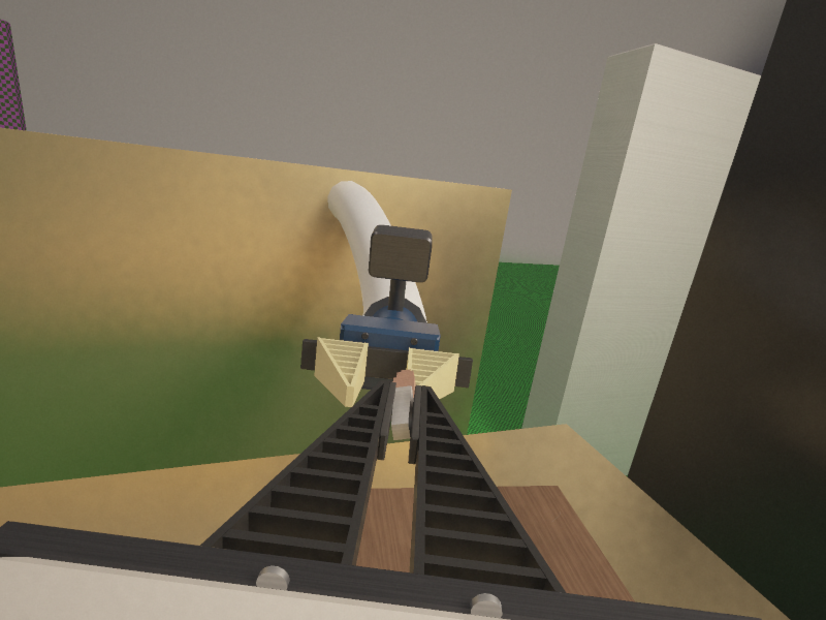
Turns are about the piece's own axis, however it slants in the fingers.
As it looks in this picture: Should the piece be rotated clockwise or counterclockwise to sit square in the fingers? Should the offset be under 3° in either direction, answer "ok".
clockwise
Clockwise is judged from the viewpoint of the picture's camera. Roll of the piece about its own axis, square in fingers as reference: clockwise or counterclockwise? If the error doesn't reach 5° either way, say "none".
counterclockwise
